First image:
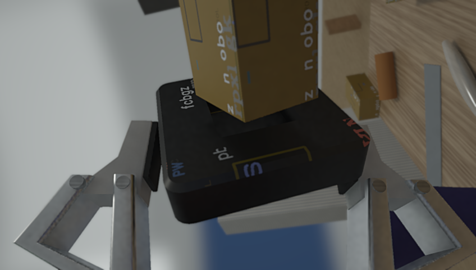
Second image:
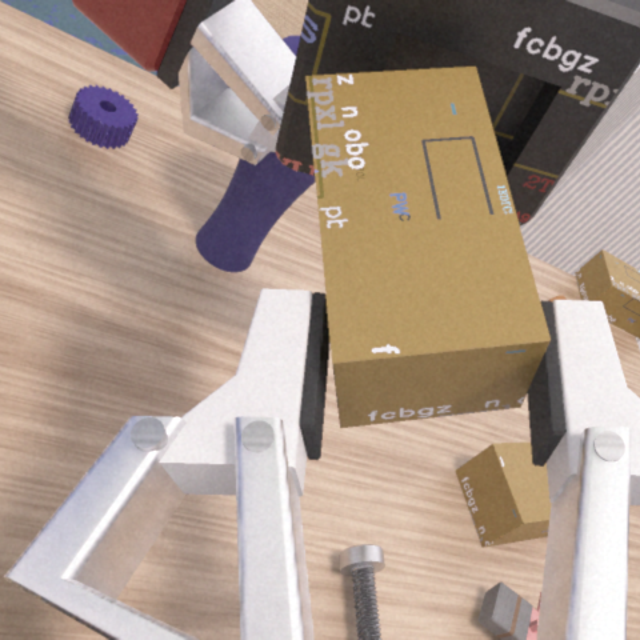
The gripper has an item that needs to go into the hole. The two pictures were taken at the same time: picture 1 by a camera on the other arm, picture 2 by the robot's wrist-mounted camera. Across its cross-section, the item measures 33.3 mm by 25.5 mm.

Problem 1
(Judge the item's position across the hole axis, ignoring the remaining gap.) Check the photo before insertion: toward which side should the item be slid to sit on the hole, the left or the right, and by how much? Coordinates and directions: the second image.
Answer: The right, 14.3 mm
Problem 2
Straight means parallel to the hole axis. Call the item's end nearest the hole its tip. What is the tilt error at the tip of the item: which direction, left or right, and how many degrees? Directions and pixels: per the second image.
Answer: Left, 10°
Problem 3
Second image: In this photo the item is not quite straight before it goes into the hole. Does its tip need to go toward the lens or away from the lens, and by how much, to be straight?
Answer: Away from the lens, 4°
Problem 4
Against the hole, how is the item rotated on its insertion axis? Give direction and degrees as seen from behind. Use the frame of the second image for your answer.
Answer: Anticlockwise 16°
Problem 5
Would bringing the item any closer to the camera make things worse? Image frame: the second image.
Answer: Yes
